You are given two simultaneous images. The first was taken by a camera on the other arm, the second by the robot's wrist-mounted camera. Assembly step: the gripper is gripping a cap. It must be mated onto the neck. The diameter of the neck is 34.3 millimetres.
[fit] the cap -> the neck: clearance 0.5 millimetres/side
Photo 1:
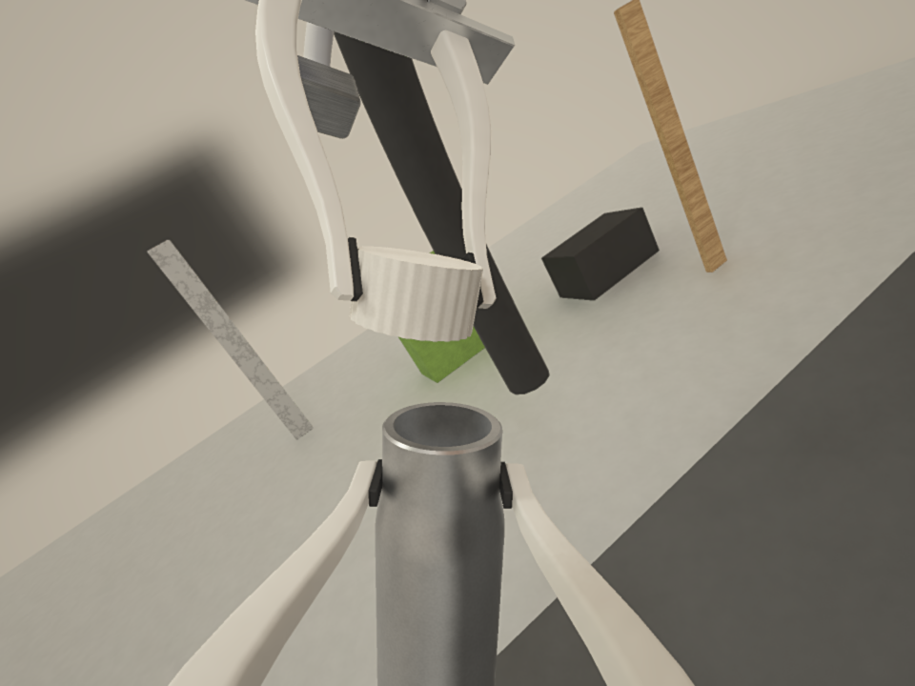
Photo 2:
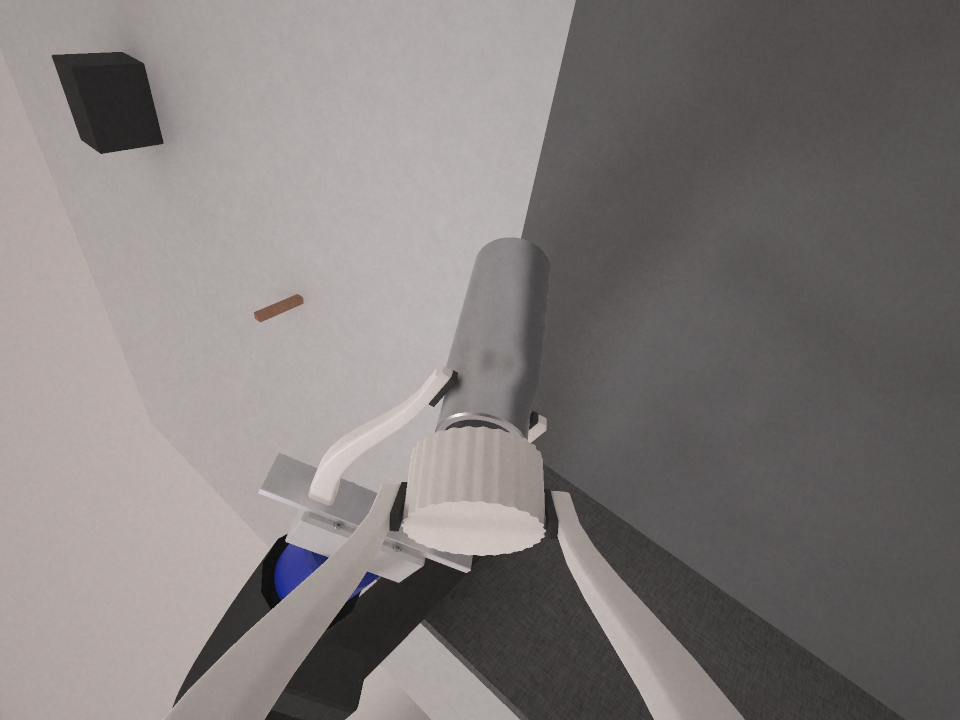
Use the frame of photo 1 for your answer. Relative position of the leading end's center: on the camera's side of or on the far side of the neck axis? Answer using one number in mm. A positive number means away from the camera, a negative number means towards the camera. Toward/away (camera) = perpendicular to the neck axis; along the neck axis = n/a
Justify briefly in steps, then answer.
Photo 1: leading end at (411, 323), neck at (442, 423)
Photo 2: leading end at (476, 461), neck at (480, 443)
Let g be the gap along the axis, d the offset away from photo 1's camera, and s the offset to the right in photo 1
s ≈ -9.8 mm
In photo 1 it looks 31.5 mm out along the axis: 0.91 g + 0.41 d + 0.02 s = 31.5
In photo 2 it looks 5.5 mm out along the axis: 0.83 g - 0.51 d + 0.21 s = 5.5
Solving: g = 23.9 mm, d = 24.2 mm
Final answer: 24.2

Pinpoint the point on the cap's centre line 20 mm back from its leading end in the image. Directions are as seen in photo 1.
(420, 261)

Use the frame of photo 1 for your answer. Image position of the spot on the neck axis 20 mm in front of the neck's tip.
(444, 356)

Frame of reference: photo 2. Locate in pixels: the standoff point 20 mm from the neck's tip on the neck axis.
(471, 491)

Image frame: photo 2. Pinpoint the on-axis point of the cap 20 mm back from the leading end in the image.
(473, 527)

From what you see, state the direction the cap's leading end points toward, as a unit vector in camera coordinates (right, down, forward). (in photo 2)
[0.04, -0.77, 0.64]

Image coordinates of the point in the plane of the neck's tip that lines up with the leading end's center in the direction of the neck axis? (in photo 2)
(488, 399)

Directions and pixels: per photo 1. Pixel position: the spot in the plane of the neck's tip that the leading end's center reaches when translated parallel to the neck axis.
(411, 393)
